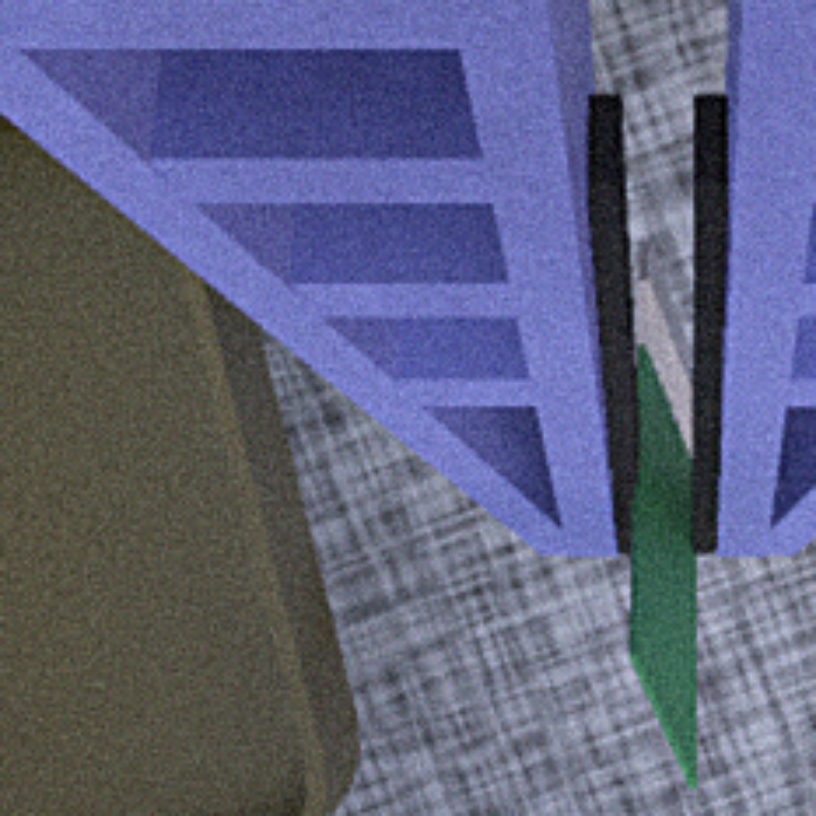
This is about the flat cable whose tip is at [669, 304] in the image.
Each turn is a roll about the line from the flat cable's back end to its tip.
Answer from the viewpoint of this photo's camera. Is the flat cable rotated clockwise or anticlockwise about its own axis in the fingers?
anticlockwise
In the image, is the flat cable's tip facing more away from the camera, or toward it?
away
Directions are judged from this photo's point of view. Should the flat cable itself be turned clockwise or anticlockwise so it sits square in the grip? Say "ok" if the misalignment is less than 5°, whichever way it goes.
clockwise
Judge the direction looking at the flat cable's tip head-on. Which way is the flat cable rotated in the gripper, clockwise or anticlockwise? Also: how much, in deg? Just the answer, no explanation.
17.5° clockwise
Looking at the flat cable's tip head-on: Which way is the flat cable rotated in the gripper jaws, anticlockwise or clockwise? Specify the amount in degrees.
17.5° clockwise
